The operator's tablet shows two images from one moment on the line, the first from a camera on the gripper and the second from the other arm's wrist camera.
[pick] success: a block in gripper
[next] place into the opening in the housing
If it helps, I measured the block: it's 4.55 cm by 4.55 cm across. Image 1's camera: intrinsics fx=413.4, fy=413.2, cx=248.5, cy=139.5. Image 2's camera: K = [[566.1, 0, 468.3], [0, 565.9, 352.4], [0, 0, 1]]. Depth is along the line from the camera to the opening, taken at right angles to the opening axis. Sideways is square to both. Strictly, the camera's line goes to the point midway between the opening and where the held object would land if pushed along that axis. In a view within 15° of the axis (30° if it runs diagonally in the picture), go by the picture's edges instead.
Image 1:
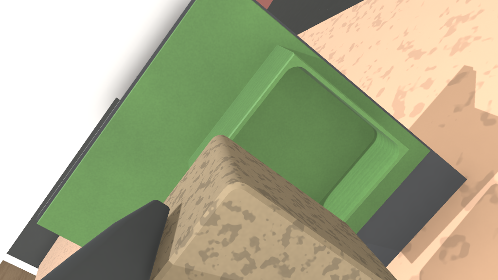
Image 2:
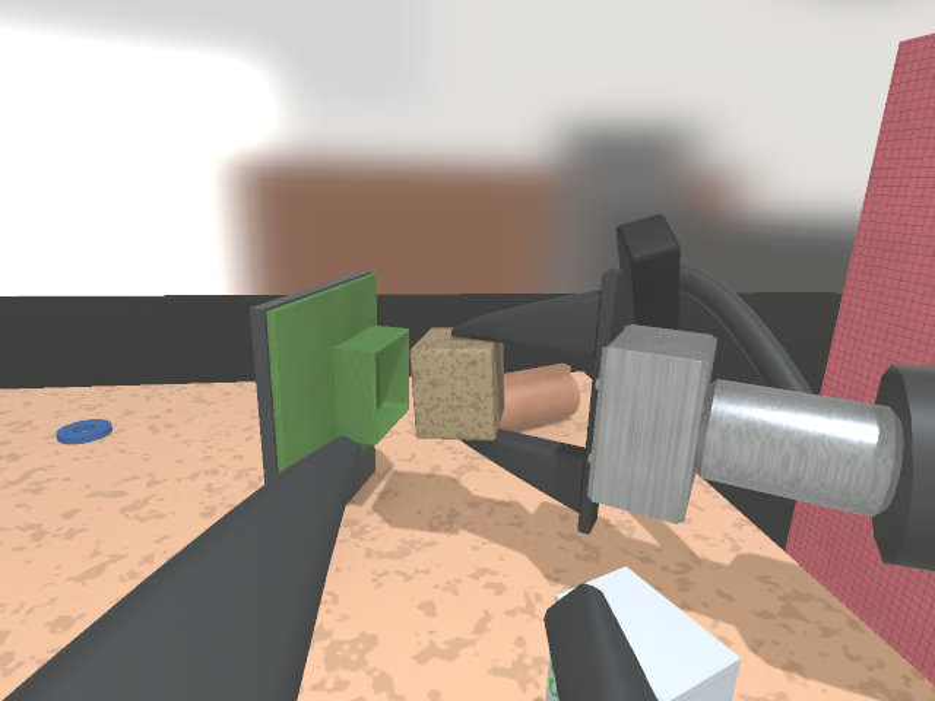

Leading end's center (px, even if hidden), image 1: (235, 249)
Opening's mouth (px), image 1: (303, 167)
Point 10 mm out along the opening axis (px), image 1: (312, 180)
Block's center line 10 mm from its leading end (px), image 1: (239, 268)
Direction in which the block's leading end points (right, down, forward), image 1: [-0.14, -0.21, 0.97]
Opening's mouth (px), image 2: (393, 383)
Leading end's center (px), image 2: (424, 380)
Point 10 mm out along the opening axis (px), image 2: (410, 385)
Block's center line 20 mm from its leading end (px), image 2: (462, 381)
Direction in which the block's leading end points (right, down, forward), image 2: [-0.98, 0.00, 0.17]
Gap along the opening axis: 26.1 mm
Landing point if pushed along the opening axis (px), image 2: (376, 375)
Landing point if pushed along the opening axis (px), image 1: (225, 203)

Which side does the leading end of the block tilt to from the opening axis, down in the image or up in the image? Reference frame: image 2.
Down

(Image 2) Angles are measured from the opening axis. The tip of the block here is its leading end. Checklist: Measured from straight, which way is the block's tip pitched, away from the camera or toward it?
The tip is pitched 2.6° toward the camera.

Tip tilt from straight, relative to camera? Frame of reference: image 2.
2.6° toward the camera.

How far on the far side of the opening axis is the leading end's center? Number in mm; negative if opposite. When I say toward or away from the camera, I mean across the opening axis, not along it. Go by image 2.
-27.2

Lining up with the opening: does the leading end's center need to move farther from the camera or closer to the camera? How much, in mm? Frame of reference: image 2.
27.2 mm farther

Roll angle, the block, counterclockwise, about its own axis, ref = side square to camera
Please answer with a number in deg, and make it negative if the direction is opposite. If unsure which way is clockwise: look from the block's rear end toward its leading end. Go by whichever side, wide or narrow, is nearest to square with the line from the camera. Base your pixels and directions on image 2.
+18.6

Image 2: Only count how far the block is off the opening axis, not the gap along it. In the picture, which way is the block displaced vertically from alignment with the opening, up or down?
Up

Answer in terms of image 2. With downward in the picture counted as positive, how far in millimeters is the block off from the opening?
-3.7 mm
